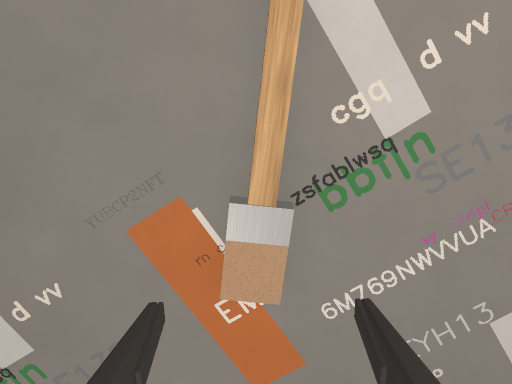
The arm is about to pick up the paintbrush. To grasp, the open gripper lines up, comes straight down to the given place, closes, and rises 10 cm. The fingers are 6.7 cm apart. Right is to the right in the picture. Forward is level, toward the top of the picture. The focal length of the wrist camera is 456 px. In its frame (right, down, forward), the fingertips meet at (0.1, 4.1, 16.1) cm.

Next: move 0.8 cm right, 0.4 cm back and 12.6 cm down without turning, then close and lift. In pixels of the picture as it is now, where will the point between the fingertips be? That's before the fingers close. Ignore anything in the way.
(269, 197)

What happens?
The fingers miss it, and close on air.

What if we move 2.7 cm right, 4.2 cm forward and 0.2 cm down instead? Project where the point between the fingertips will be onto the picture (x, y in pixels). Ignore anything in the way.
(340, 195)

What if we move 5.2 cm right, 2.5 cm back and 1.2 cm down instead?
(389, 345)
